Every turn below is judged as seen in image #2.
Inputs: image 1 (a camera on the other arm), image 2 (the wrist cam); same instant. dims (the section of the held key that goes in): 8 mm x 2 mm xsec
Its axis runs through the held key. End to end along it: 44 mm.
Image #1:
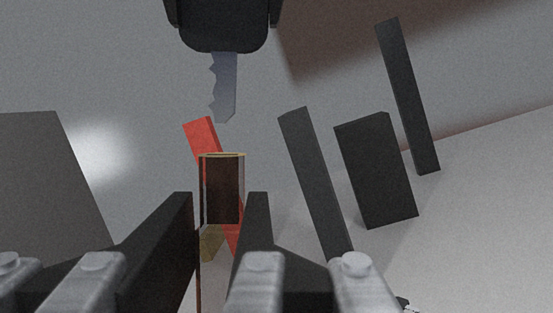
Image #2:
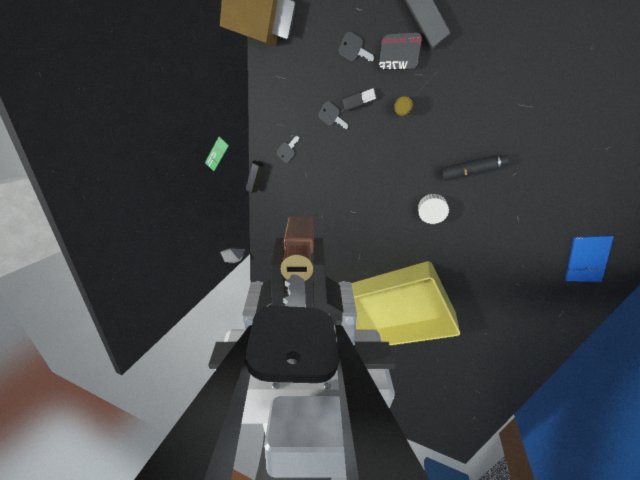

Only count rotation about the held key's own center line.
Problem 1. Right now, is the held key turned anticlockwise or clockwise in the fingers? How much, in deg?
6.7 degrees clockwise

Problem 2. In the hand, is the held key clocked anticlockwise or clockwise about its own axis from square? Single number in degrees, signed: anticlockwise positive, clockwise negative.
-6.7
